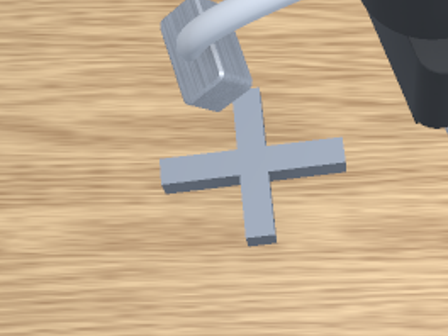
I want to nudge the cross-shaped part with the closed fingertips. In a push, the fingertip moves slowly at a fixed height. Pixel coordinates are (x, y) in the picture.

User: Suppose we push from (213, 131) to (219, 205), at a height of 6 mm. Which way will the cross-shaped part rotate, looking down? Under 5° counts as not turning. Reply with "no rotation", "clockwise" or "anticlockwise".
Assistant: anticlockwise
